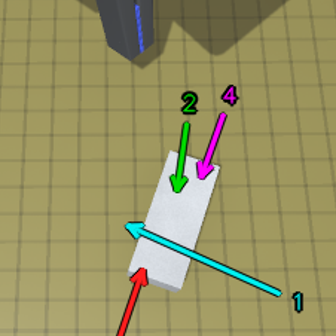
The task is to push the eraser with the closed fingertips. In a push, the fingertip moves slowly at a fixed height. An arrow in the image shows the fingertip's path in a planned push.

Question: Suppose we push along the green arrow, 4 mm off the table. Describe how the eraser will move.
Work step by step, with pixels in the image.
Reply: The push goes from [186, 124] to [177, 189].
In the image, it goes mostly down.
The center of mass is at [172, 221].
The push's line passes through the center of mass.
Pushing down, through the center of mass, slides it with almost no turn.
Answer: It slides along with almost no turn.
